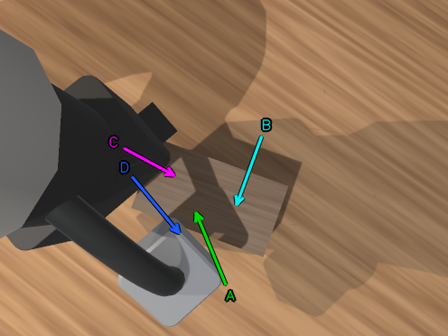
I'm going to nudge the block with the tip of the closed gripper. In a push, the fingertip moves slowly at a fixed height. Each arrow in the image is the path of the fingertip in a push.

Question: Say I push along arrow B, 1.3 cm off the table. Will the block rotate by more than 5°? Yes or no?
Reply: Yes
